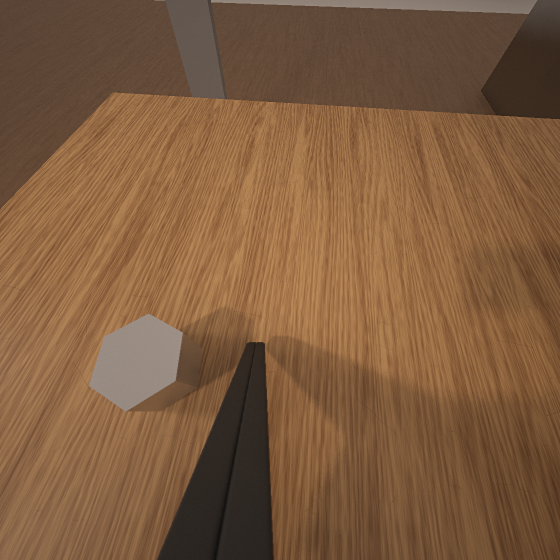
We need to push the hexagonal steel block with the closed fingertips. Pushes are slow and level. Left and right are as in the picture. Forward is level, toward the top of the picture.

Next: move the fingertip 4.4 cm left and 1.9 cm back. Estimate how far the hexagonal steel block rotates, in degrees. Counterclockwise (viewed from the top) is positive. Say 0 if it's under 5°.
-37

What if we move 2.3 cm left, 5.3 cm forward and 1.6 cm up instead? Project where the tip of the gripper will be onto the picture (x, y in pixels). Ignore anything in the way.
(218, 246)
